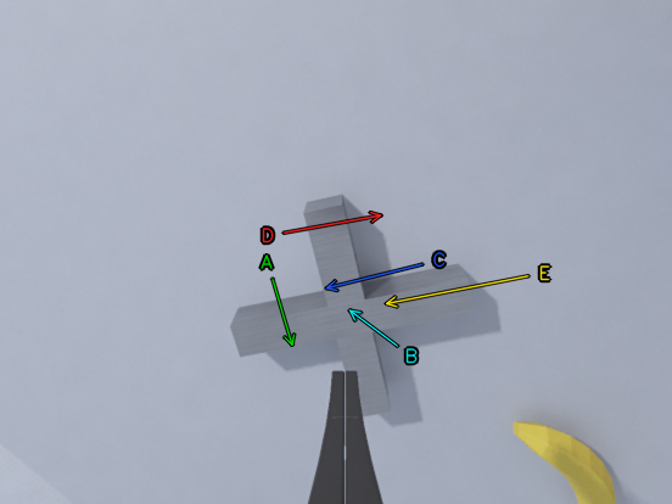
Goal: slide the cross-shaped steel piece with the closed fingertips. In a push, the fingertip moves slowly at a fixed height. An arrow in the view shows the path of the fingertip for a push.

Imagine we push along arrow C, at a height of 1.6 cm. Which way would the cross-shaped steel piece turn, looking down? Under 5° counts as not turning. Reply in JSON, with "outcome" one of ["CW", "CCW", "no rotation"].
{"outcome": "CCW"}
